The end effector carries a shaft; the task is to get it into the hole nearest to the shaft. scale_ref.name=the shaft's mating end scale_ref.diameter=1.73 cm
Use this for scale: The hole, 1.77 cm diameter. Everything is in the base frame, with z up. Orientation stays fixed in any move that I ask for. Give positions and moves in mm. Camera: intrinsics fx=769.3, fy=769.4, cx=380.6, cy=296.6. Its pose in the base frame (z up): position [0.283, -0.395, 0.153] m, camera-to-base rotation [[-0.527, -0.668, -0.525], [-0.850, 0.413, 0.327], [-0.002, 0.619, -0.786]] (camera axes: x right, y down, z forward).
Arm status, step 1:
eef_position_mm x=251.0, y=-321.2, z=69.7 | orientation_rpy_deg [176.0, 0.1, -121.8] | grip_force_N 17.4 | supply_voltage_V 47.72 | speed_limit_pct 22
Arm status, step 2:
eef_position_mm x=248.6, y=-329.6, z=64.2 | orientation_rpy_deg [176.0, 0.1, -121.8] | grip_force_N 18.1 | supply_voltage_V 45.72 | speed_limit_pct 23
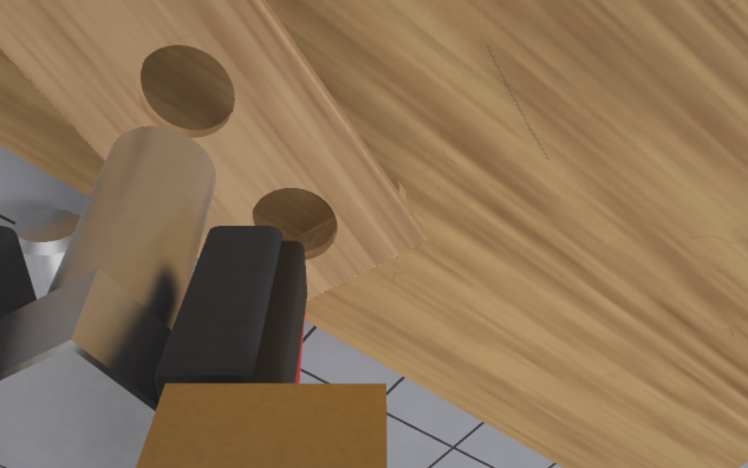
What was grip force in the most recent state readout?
18.1 N
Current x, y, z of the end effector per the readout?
x=248.6, y=-329.6, z=64.2
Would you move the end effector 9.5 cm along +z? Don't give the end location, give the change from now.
x=0.0, y=0.0, z=95.0
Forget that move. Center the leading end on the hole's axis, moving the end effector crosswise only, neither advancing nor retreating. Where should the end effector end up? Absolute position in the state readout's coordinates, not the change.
x=252.1, y=-332.1, z=64.2
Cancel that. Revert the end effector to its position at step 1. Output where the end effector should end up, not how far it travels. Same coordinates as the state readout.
x=251.0, y=-321.2, z=69.7
